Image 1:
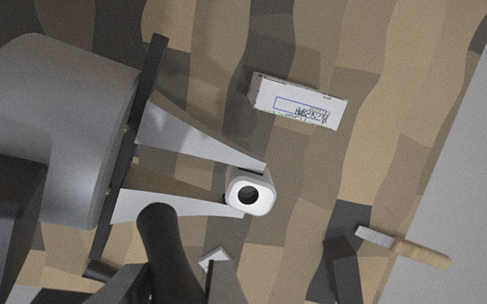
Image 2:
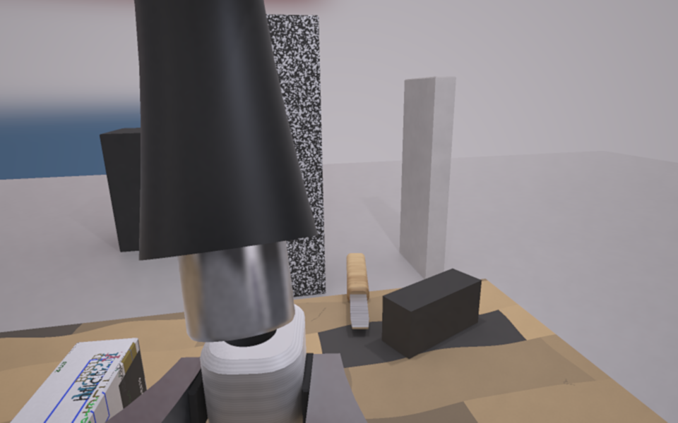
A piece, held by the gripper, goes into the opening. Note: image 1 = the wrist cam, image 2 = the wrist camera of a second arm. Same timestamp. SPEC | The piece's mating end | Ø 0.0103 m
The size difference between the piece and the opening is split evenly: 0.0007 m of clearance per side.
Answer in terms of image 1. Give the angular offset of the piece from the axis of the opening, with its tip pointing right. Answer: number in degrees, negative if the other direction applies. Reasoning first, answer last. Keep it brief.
Tip at (155, 211)
50 mm back along its center line: (175, 293)
If it were straight, that would be at (111, 302)
The difference has a component of 61.3 px right
At about 3.61 px/mm, that's 61.3 / 3.61 = 17.0 mm
Its back end leans asin(17.0 / 50) = 20° that way, so its tip points left
Answer: -20
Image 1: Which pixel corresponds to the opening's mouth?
(248, 195)
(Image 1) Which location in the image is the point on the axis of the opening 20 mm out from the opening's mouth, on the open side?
(250, 214)
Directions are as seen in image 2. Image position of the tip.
(243, 326)
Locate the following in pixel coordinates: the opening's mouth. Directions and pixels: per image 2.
(249, 330)
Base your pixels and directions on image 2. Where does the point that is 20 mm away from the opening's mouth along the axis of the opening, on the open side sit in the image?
(242, 244)
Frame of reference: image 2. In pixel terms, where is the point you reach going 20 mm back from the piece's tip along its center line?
(217, 123)
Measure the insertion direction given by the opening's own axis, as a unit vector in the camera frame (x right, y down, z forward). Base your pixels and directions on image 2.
[0.01, 0.96, 0.29]
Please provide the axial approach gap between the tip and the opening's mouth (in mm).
27.9
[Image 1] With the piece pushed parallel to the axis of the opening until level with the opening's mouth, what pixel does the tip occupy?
(167, 185)
